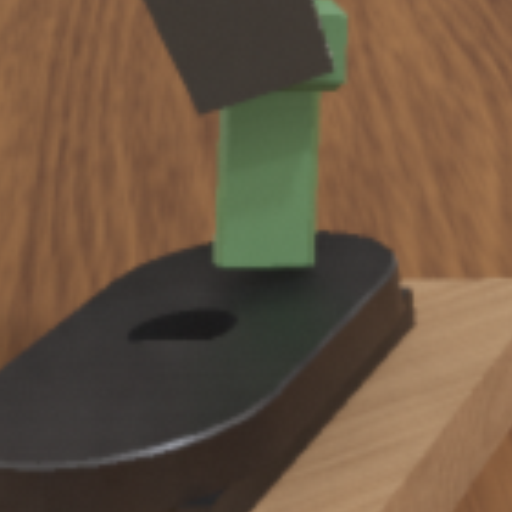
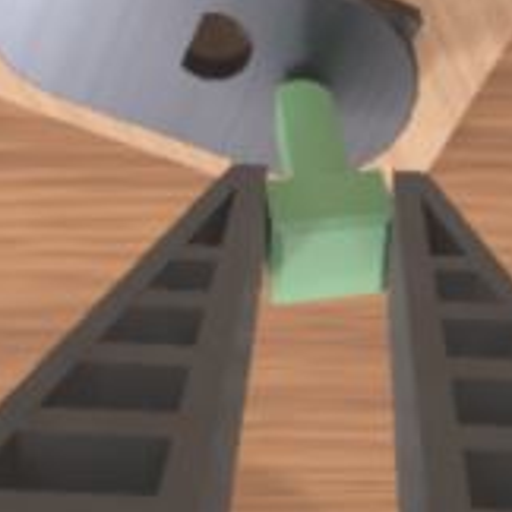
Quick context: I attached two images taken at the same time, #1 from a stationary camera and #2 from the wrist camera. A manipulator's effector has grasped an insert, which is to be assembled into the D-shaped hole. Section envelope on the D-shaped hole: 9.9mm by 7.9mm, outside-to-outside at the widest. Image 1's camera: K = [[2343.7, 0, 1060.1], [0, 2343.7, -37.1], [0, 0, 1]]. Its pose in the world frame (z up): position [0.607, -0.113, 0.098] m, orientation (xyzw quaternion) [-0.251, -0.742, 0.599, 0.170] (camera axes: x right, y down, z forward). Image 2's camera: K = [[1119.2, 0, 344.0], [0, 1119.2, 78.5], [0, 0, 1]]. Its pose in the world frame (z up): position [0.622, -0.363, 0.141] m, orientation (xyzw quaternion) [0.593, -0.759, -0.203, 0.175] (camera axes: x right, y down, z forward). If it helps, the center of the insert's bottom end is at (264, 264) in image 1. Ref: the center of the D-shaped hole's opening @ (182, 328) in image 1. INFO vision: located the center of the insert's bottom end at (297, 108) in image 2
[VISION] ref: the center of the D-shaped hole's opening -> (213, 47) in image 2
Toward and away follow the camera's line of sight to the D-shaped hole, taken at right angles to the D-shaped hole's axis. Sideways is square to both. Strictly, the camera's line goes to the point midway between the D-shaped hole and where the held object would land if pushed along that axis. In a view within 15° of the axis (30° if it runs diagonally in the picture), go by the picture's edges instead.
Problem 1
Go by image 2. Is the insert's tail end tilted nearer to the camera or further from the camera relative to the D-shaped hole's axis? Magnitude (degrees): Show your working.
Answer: Tip at (297, 108)
20 mm back along its center line: (323, 222)
If it were straight, that would be at (295, 203)
The difference has a component of 20.1 px further from the camera
At about 6.98 px/mm, that's 20.1 / 6.98 = 2.9 mm
Its tail end leans asin(2.9 / 20) = 8° that way, so its tip points nearer to the camera
Final answer: 8° further
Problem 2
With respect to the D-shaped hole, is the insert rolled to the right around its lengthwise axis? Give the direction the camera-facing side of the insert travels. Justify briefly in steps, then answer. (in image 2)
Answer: Across its tip, its midline runs from (268, 110) to (325, 105)
Matched to the D-shaped hole, that would run from (270, 101) to (322, 114)
So it's rolled about 24° to the left
Final answer: No
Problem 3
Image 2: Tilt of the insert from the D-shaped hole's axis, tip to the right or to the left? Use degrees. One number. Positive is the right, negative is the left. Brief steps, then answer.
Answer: Tip at (297, 108)
20 mm back along its center line: (323, 222)
If it were straight, that would be at (295, 203)
The difference has a component of 30.5 px to the right
At about 8.75 px/mm, that's 30.5 / 8.75 = 3.5 mm
Its tail end leans asin(3.5 / 20) = 10° that way, so its tip points to the left
Final answer: -10
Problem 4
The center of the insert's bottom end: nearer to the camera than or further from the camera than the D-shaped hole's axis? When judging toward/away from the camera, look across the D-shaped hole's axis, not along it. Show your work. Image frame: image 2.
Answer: Image 2: tip at (297, 108), D-shaped hole at (213, 47)
Image 1: tip at (264, 264), D-shaped hole at (182, 328)
Let g be the gap along the axis, d the offset away from image 2's camera, and s the offset to the right in image 2
s ≈ 11.3 mm
In image 2 it looks 6.1 mm out along the axis: 0.5 g + 0.86 d - 0.07 s = 6.1
In image 1 it looks 4.9 mm out along the axis: 0.94 g - 0.04 d + 0.33 s = 4.9
Solving: g = 1.5 mm, d = 7.1 mm
Final answer: Further
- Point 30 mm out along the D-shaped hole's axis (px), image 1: (139, 23)
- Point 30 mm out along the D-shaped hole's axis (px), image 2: (190, 191)
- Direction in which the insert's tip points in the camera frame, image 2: [-0.18, -0.64, 0.75]
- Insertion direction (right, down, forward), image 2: [-0.02, -0.52, 0.86]
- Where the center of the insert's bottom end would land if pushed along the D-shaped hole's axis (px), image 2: (297, 101)
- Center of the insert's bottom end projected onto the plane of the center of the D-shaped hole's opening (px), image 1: (266, 279)
